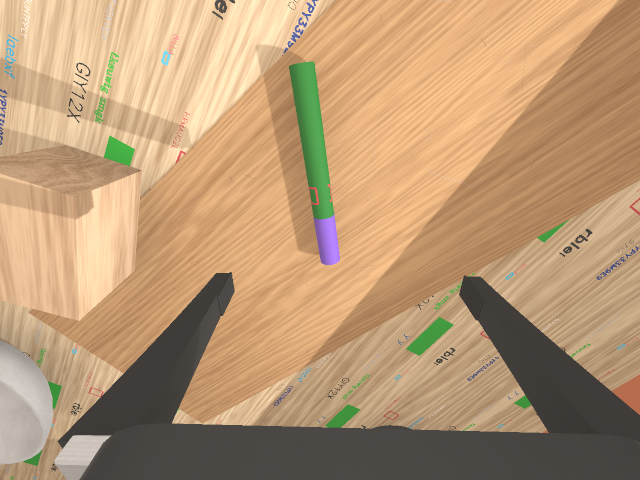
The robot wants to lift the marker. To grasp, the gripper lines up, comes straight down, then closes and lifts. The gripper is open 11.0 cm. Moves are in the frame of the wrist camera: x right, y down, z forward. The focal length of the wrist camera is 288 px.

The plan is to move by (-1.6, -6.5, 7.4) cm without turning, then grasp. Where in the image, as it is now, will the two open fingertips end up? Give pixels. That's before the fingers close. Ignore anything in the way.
(241, 180) and (390, 181)

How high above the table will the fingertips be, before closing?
0.4 cm

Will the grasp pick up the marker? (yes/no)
yes

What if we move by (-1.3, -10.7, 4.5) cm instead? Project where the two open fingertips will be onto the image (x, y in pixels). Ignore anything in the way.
(234, 105) and (405, 105)

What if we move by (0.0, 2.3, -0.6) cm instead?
(229, 331) and (467, 336)

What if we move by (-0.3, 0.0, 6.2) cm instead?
(254, 268) and (412, 271)

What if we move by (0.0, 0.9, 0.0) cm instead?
(233, 299) and (461, 302)

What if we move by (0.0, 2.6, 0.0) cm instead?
(233, 334) and (461, 338)

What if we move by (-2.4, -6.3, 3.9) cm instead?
(213, 172) and (391, 173)

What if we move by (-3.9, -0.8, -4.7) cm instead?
(68, 277) and (409, 282)
